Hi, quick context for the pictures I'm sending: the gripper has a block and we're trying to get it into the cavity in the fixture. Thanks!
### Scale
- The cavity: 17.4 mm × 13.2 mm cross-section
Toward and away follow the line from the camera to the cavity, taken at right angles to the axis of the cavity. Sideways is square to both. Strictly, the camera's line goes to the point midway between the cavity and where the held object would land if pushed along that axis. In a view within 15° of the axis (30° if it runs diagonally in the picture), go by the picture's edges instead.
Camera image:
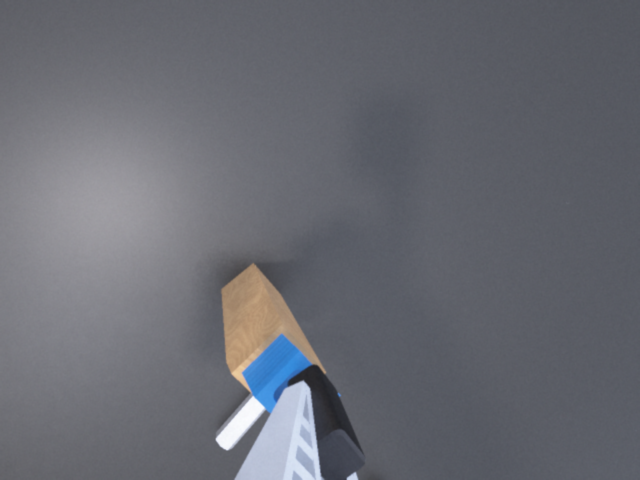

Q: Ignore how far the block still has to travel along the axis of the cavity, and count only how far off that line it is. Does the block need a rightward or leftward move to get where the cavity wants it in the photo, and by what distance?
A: Leftward, 5.1 mm
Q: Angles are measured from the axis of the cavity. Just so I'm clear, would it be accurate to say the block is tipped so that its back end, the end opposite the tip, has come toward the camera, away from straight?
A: No
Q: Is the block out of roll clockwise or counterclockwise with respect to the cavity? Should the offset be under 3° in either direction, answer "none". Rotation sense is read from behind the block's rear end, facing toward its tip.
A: Clockwise
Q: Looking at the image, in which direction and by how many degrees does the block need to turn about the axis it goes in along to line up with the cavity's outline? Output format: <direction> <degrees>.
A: counterclockwise 4
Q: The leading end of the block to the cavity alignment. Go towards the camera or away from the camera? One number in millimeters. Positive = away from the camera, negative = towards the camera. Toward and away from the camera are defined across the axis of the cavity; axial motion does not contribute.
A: 2.9
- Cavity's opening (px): [299, 396]
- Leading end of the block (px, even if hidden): [311, 386]
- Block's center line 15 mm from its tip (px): [323, 420]
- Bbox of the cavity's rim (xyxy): [269, 365, 327, 426]
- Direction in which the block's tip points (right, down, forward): [-0.25, -0.28, 0.93]
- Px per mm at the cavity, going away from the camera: 2.5
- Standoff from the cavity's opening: 4.9 mm
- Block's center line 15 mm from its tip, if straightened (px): [332, 408]
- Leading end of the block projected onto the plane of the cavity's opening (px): [306, 379]
